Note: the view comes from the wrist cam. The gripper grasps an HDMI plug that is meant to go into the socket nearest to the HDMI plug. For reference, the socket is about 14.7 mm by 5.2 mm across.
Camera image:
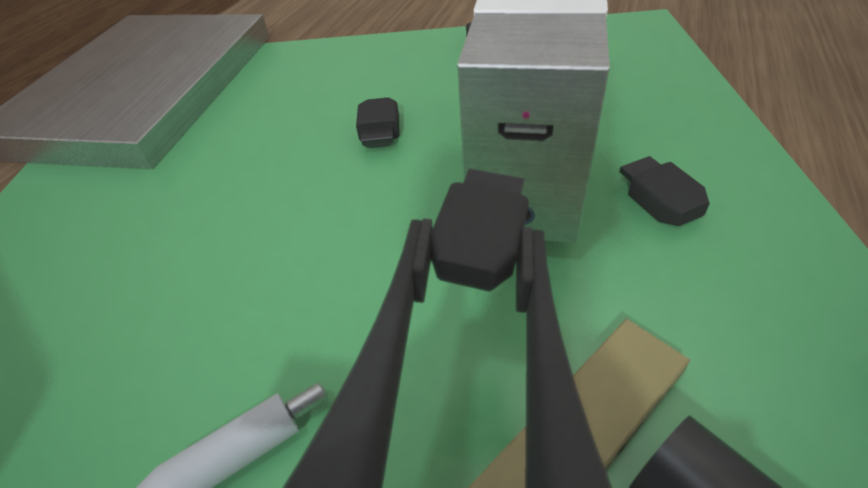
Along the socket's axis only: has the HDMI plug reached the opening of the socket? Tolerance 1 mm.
no
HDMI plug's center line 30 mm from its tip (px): (467, 268)

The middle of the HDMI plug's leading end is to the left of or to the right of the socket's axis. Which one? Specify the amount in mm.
left, 5.6 mm
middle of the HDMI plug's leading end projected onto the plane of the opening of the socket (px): (503, 135)
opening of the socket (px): (525, 132)
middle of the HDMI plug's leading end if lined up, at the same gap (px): (519, 176)

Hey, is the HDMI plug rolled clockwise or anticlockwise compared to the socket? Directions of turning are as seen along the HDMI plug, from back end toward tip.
clockwise

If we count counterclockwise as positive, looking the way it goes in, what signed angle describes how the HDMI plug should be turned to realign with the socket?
4.8°

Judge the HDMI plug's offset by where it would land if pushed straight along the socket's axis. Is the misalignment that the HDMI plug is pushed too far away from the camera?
Yes

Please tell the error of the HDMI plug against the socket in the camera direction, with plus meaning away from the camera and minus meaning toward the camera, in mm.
+2.1 mm
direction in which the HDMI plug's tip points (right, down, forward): [0.27, -0.71, 0.65]
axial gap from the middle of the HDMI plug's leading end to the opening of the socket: 19.0 mm
